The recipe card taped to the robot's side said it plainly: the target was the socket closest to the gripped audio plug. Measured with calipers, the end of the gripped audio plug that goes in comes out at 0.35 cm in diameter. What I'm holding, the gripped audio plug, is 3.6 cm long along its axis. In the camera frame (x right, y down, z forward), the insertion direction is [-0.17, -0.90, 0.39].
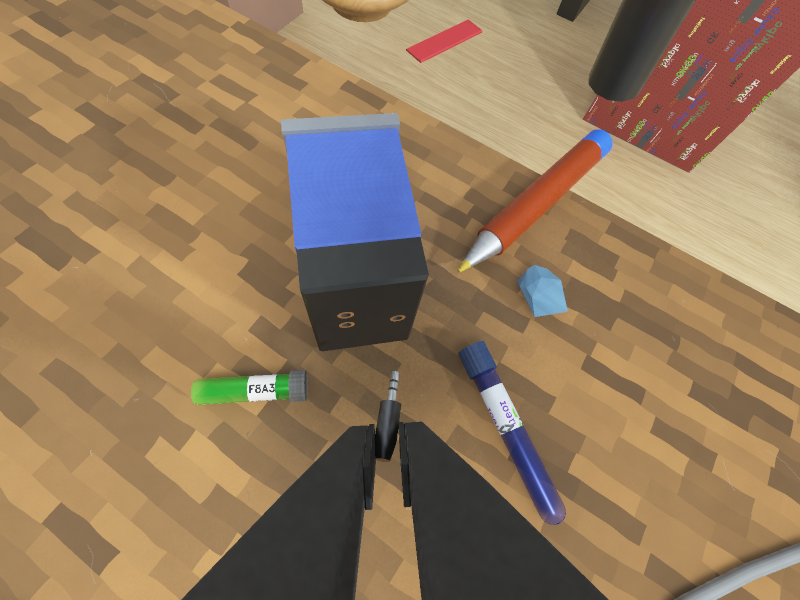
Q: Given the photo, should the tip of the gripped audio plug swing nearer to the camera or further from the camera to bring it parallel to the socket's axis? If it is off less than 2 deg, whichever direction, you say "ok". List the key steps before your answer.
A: If it were straight, the gripped audio plug would be seen about 77° from end-on
It's seen about 67° from end-on
Its tail end leans 77 - 67 = 10° nearer to the camera, so its tip points further from the camera
=> nearer

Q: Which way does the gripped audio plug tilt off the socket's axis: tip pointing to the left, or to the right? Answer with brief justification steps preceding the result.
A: Tip at [395, 371]
30 mm back along its center line: [385, 444]
If it were straight, that would be at [407, 445]
The difference has a component of 21.8 px to the left
At about 2.58 px/mm, that's 21.8 / 2.58 = 8.4 mm
Its tail end leans asin(8.4 / 30) = 16° that way, so its tip points to the right
=> right

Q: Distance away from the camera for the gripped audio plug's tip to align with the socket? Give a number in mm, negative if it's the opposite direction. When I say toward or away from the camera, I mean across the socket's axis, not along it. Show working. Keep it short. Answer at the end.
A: Tip at [395, 371], socket at [397, 318]
Gap along the axis ≈ 23.7 mm
Pushed straight in, it lands at [386, 319]
Its miss has a component of 0.4 px nearer to the camera
Scale that way ≈ 0.79 px/mm
Offset = 0.4 / 0.79 = 0.5 mm
=> +0.5

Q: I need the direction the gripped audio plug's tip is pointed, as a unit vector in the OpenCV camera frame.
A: [0.13, -0.83, 0.54]

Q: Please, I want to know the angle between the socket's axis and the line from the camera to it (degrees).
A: 69 deg

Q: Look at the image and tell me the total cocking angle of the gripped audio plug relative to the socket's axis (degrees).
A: 20 deg
